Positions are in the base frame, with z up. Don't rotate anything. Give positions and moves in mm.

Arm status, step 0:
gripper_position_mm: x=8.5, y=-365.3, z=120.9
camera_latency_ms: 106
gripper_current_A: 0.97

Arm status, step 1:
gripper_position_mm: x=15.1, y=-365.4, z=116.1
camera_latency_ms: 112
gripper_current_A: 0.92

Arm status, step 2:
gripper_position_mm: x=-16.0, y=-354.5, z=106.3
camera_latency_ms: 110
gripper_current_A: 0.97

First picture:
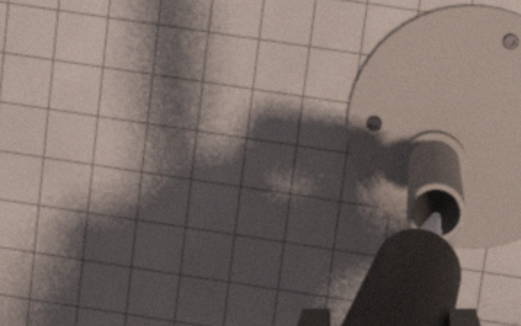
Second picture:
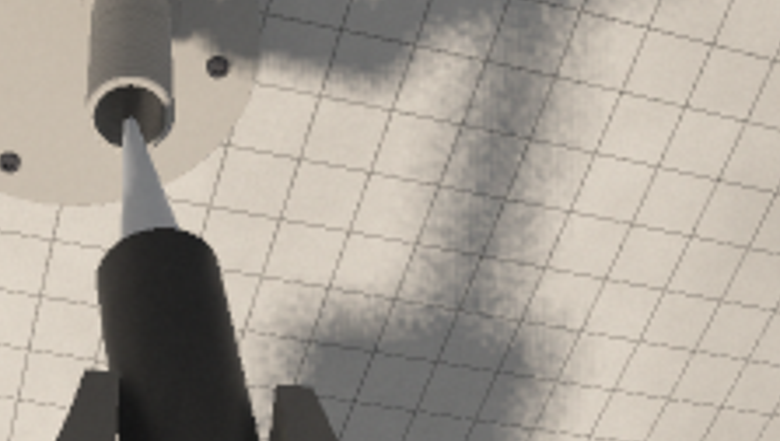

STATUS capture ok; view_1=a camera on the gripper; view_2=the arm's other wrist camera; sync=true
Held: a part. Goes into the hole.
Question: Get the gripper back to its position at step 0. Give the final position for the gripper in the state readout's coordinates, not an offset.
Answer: x=8.5, y=-365.3, z=120.9
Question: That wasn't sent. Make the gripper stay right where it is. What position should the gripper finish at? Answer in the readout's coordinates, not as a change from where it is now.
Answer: x=-16.0, y=-354.5, z=106.3
